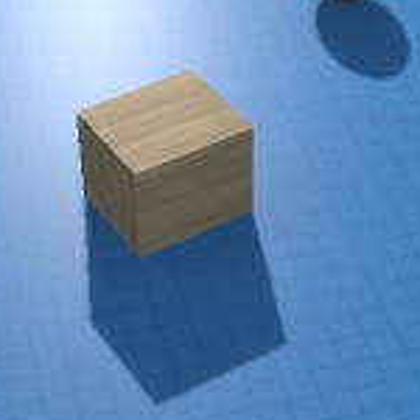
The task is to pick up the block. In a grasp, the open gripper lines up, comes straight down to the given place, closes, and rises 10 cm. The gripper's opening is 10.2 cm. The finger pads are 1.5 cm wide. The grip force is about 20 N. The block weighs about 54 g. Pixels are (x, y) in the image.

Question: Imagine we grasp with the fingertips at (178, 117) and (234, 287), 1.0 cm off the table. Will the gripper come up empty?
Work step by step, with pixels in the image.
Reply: Way in: clear.
The fingers overlap it by 3.0 cm from their tips.
Width at the pads: 4.6 cm
Once gripped, the pads press on it about 5° from head-on.
Weight: about 54 g
Center of mass: (166, 161), 1.4 cm horizontally from the middle of where it's gripped
The pads can hold that.
Answer: No.
